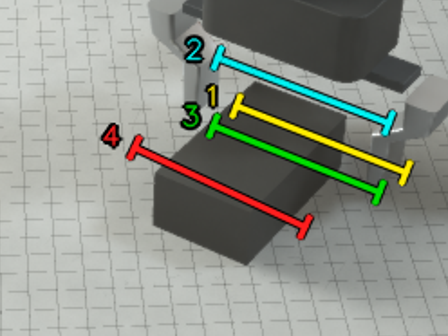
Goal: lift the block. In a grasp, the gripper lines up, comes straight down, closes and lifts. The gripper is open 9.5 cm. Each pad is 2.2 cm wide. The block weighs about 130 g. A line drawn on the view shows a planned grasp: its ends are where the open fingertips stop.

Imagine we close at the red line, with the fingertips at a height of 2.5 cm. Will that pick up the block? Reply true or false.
true
